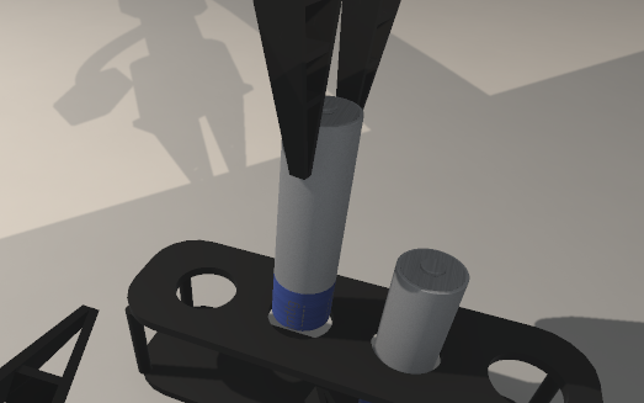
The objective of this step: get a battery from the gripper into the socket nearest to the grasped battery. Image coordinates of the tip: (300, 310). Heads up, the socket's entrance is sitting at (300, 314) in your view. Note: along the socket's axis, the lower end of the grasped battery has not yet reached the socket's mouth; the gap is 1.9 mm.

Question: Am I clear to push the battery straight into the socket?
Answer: Yes. It's lined up and straight, so guide it straight in.
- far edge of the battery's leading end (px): (303, 291)
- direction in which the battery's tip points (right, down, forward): [0.00, 0.75, 0.67]
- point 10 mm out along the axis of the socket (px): (303, 291)
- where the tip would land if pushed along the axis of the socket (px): (300, 314)
